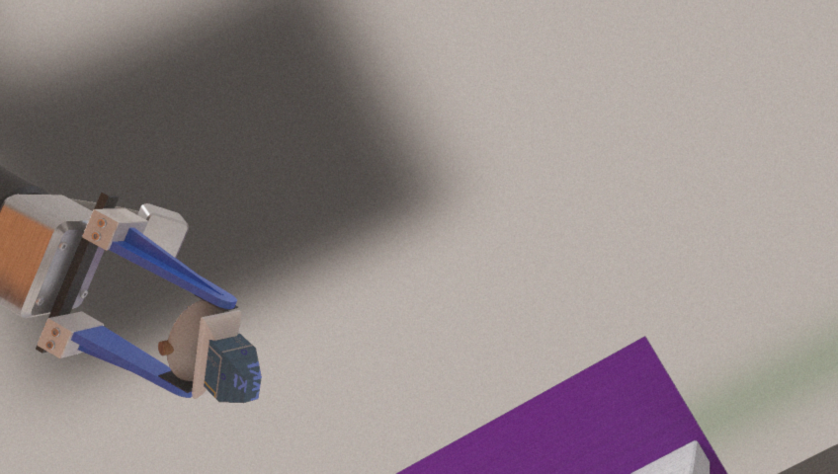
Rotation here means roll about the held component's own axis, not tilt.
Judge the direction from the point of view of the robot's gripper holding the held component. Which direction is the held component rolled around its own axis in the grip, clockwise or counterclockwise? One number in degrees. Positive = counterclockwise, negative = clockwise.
-19
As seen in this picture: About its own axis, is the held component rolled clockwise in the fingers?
no
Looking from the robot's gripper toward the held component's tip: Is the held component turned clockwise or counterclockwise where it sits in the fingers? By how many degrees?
19° clockwise
